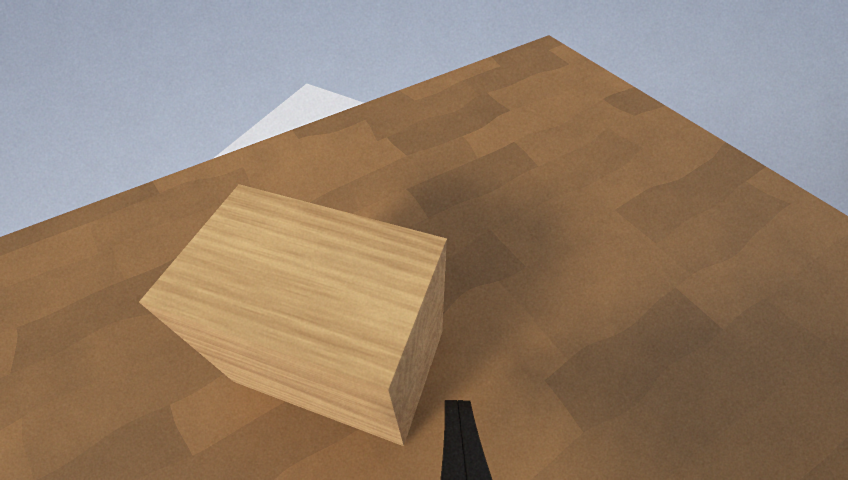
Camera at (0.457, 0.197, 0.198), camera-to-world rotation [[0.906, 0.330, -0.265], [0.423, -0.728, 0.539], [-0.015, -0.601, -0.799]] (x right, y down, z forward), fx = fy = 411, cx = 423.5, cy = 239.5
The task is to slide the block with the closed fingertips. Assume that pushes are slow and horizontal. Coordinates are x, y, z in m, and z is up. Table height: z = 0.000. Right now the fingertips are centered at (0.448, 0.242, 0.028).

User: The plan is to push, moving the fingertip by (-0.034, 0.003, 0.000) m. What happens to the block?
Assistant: It slides along with almost no turn.
